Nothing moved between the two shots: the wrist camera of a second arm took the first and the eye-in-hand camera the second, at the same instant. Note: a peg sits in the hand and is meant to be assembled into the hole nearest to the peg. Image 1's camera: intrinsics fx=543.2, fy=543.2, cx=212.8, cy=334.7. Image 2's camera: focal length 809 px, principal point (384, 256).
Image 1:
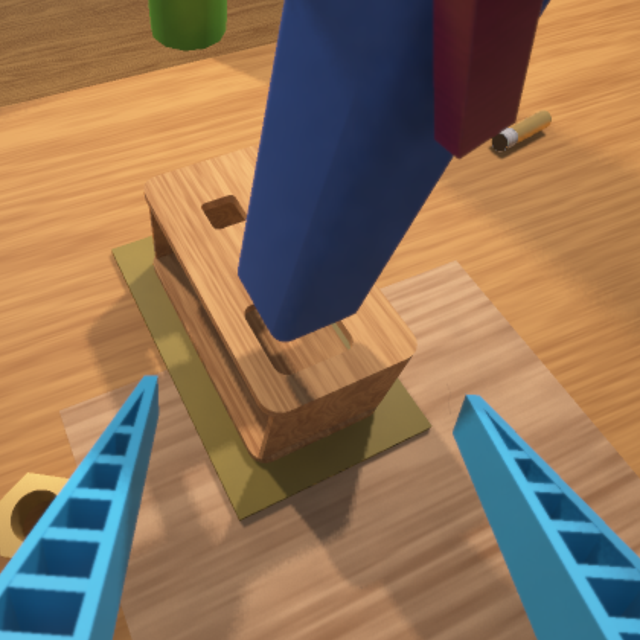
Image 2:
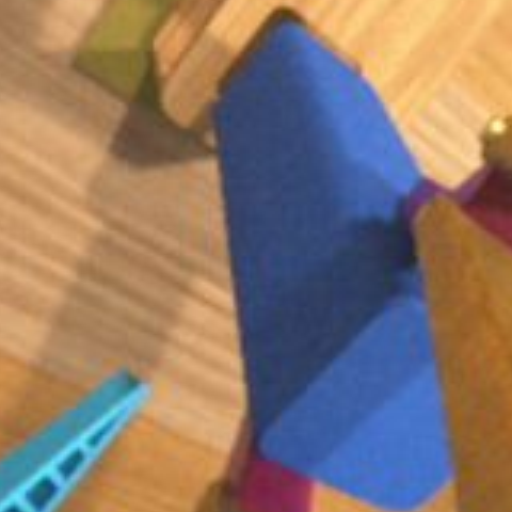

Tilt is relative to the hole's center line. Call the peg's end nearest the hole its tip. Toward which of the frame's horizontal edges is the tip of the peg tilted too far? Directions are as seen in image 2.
Toward the top edge
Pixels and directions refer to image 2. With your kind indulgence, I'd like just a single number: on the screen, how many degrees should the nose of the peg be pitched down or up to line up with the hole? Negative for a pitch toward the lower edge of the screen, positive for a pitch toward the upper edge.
-4°
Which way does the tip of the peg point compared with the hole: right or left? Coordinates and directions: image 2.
Right
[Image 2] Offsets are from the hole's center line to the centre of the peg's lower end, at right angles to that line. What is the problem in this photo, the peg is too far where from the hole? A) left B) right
A
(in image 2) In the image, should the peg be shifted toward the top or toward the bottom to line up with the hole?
Toward the bottom
